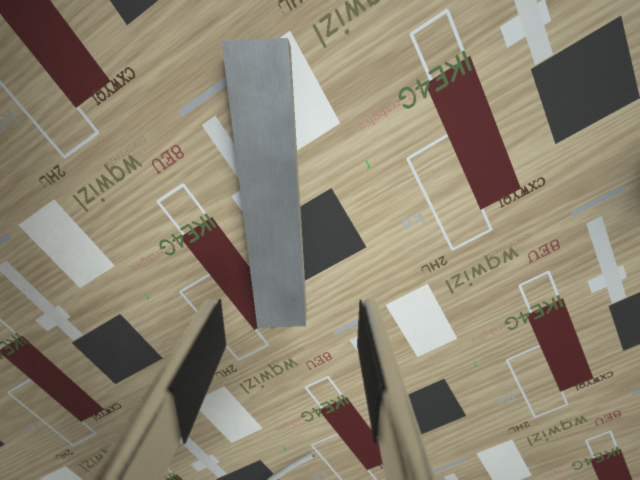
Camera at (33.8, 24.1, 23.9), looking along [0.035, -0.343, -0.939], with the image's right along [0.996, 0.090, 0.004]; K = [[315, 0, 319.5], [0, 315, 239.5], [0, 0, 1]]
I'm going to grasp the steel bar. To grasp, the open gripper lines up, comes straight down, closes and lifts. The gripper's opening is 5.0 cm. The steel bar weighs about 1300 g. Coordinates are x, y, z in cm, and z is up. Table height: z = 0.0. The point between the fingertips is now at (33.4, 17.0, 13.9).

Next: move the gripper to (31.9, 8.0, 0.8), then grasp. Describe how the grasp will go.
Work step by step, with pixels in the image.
Open fingertips: (251, 319) and (309, 319)
Their height above the table: 0.8 cm
Way in: clear.
The fingers overlap it by 1.3 cm from their tips.
Width at the pads: 4.0 cm
Once gripped, the pads press on it head-on.
Weight: about 1300 g
Center of mass: (272, 202), 10.0 cm horizontally from the middle of where it's gripped
That's more twist than the pads can resist.
Answer: It swings in the fingers, since they grip too far from its center of mass.
